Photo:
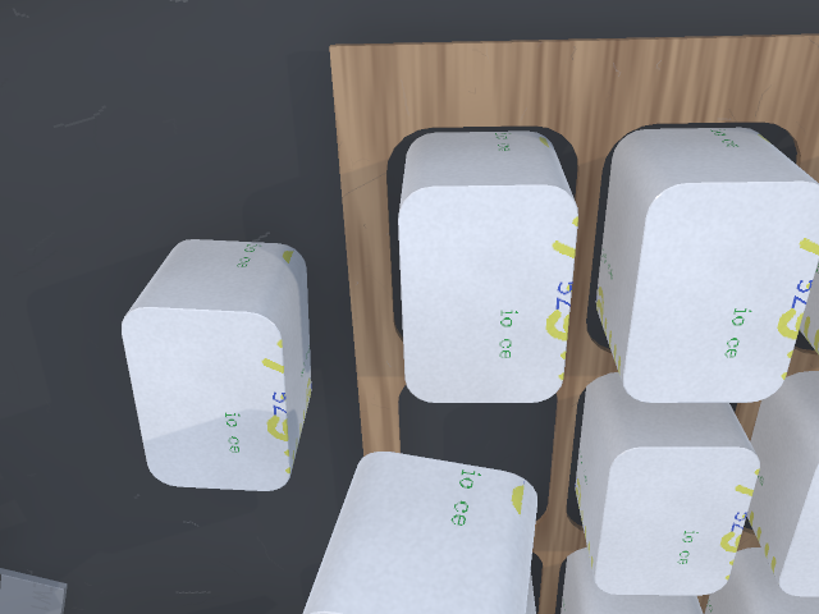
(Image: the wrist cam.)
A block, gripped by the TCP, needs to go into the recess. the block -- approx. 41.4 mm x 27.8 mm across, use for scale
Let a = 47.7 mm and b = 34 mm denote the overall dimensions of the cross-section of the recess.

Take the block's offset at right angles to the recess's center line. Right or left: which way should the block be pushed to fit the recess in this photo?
It should be pushed to the right.
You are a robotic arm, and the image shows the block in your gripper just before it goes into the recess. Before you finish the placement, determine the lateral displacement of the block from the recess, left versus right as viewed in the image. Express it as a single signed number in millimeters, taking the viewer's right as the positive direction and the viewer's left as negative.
-7 mm
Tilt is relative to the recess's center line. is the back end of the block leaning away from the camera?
yes
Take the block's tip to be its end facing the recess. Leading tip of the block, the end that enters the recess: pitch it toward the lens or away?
Away
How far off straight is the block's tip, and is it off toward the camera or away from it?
5°, toward the camera
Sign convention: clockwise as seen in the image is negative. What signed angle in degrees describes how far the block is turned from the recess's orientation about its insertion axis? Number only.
-2
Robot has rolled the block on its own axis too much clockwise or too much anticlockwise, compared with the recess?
clockwise
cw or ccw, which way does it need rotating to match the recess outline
ccw
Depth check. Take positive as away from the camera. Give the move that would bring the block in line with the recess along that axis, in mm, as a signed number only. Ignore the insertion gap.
+18
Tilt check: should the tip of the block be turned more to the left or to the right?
left
